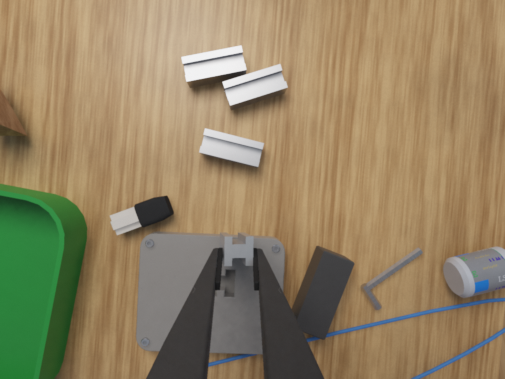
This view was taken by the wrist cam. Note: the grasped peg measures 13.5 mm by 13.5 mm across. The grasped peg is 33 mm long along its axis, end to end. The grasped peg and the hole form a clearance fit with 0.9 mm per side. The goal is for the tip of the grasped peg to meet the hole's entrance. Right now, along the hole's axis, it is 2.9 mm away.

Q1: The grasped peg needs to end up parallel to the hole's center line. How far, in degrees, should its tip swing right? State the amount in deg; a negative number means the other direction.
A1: 7

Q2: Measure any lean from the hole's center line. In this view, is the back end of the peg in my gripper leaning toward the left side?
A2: No

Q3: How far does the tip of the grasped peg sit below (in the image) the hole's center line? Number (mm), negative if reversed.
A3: -22.2

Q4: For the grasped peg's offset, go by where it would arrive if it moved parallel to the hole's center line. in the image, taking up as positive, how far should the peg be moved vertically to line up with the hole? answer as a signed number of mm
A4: -22.2 mm

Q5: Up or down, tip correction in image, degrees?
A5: Up 4°

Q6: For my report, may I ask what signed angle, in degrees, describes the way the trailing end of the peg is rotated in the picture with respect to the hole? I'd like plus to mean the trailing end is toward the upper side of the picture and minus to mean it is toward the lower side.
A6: +4°

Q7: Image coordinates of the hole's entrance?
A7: (221, 283)

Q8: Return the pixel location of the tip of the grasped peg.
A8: (231, 244)

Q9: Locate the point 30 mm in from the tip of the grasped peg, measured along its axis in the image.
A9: (238, 250)

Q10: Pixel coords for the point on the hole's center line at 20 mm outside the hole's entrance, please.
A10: (219, 294)

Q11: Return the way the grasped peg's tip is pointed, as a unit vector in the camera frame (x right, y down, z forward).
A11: [-0.15, 0.06, 0.99]

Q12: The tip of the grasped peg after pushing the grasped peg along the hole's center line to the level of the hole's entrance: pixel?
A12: (232, 243)

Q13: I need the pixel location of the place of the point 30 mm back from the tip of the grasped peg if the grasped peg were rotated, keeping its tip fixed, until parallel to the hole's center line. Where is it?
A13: (230, 255)
